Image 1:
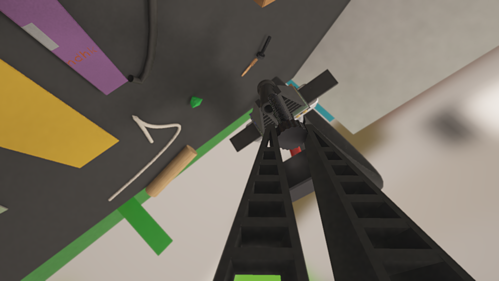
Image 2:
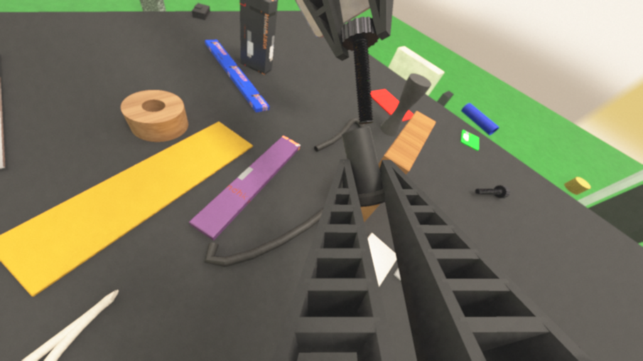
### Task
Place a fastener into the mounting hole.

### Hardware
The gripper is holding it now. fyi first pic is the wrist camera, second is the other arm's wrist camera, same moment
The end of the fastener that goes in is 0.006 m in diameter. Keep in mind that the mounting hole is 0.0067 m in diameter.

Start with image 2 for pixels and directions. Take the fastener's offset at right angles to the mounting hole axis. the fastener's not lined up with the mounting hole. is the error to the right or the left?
to the right

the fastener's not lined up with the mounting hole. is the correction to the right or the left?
to the left

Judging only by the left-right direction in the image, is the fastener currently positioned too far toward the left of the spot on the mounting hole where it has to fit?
No

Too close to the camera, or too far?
Too far.

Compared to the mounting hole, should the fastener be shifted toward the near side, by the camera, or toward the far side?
Toward the near side, 10 mm.

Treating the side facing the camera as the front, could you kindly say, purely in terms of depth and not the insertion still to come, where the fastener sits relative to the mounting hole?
Behind it

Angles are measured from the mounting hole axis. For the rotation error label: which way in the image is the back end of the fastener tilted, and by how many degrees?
Right, 8°

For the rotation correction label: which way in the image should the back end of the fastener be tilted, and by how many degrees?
Left, 8°

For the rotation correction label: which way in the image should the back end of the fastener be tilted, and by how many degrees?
Left, 8°
